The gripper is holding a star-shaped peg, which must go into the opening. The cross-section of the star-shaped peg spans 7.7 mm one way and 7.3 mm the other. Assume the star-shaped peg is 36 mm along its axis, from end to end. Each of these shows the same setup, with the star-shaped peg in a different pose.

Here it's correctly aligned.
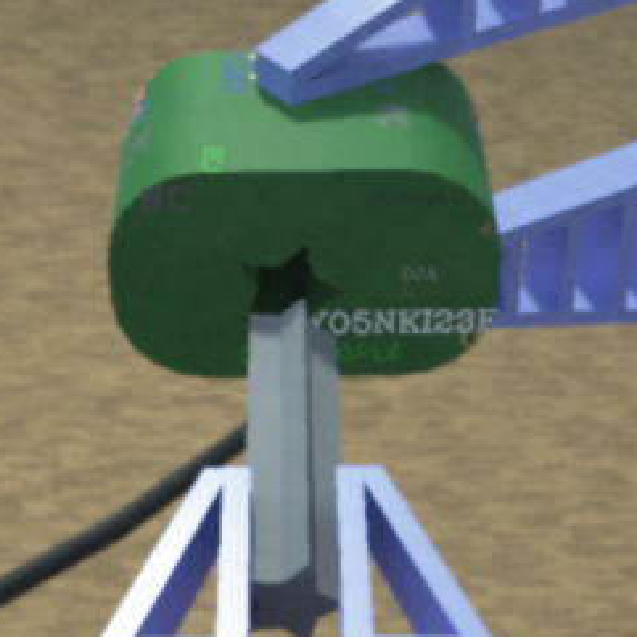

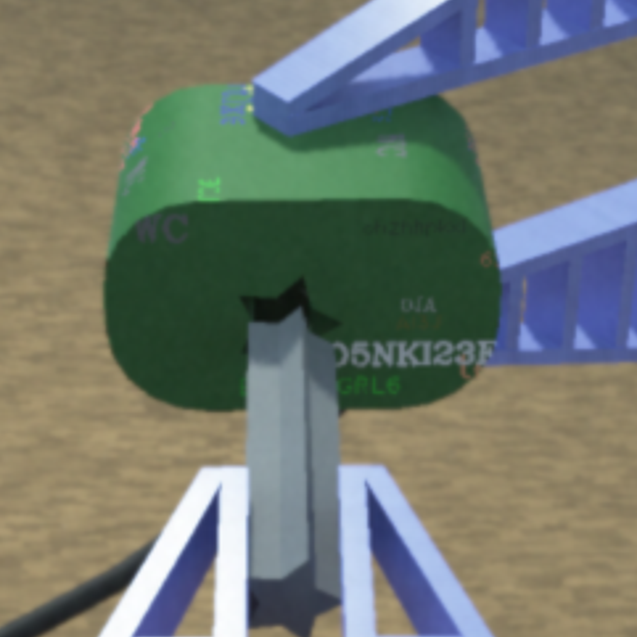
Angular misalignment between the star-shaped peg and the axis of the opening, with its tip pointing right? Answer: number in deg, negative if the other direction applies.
0
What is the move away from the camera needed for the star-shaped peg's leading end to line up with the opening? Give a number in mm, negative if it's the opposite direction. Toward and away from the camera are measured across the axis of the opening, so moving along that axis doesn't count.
0.0
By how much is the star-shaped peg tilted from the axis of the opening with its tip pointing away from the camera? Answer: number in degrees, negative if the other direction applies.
0

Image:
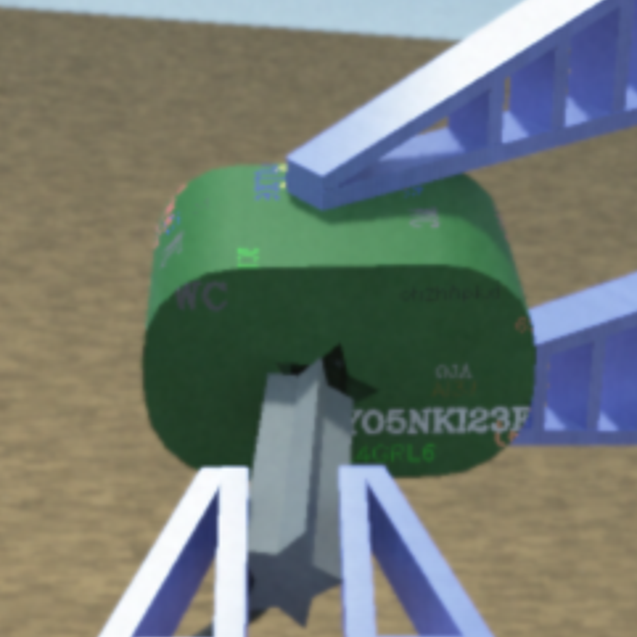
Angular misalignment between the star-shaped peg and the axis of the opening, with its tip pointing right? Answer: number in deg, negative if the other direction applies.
3
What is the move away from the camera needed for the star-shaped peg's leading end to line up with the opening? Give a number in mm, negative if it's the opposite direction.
0.6
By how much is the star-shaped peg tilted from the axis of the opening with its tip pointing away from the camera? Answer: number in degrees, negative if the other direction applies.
7

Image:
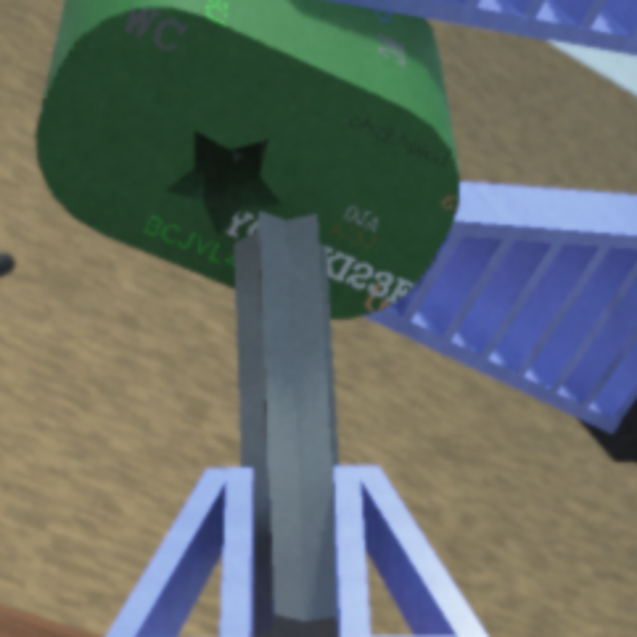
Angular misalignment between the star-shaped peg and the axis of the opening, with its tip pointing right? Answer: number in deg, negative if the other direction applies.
-3
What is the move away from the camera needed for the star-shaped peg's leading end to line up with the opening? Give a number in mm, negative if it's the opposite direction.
-3.9
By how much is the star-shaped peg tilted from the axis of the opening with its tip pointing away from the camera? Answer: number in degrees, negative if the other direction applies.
-24

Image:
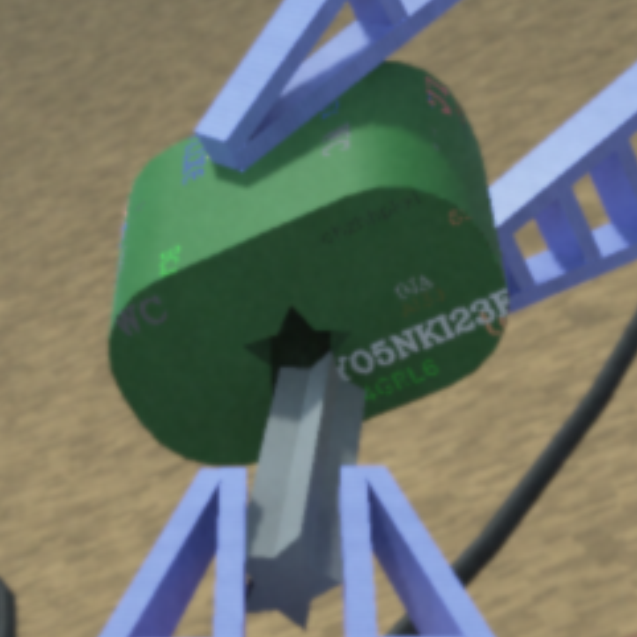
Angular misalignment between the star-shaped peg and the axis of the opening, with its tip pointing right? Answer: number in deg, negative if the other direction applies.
5
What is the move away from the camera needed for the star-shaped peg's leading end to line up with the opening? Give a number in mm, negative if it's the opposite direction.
-3.3
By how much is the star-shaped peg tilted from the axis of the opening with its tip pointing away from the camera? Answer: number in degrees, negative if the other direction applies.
12

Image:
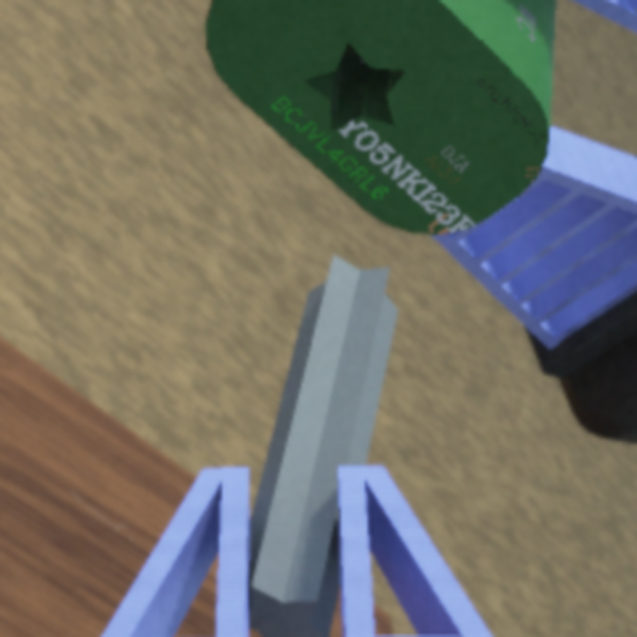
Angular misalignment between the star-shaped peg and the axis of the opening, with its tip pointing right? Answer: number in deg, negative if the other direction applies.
3
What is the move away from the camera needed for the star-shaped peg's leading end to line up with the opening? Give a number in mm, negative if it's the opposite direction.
-2.4
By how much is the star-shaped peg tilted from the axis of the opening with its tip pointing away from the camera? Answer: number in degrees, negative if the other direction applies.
-4

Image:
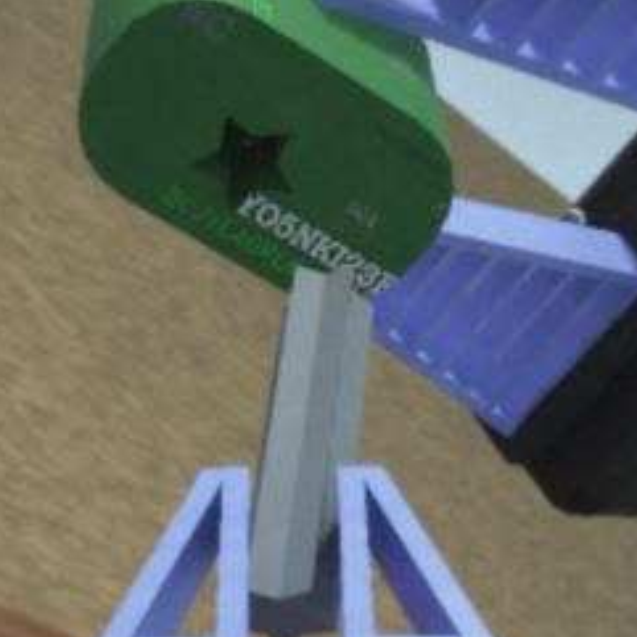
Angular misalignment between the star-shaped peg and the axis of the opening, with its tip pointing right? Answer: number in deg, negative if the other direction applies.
8
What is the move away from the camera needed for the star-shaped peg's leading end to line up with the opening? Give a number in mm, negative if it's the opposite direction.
-4.6
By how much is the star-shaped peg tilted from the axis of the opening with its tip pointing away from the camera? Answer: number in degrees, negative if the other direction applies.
-9

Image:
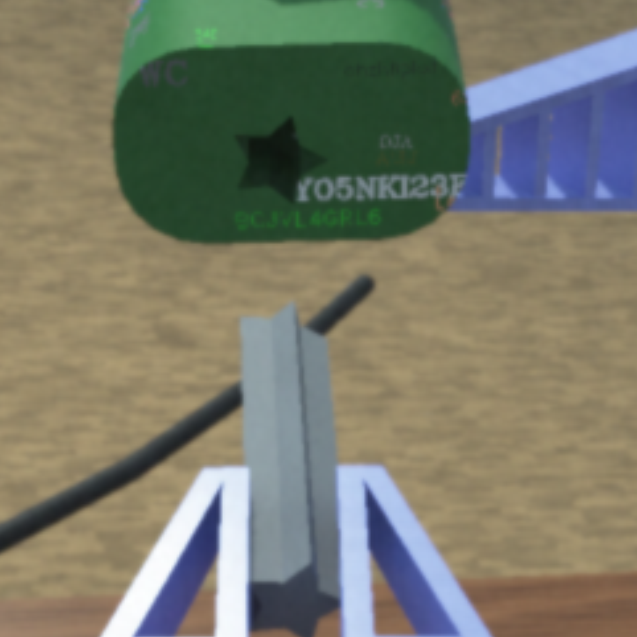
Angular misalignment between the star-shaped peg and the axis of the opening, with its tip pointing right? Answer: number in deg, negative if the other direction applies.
-2
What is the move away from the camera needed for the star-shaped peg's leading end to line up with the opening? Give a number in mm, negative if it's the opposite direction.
-1.9
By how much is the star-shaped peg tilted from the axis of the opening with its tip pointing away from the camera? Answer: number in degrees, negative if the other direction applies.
1
